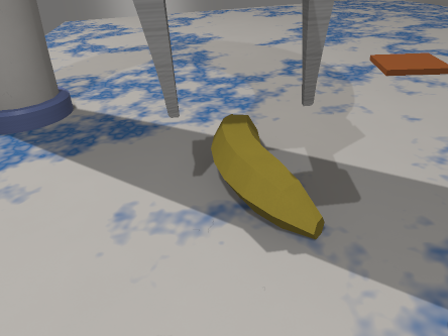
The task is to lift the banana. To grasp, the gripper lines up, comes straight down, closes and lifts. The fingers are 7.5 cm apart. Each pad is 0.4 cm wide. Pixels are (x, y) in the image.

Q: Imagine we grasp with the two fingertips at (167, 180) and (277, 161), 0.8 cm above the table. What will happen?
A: It's held firmly, and lifts cleanly.
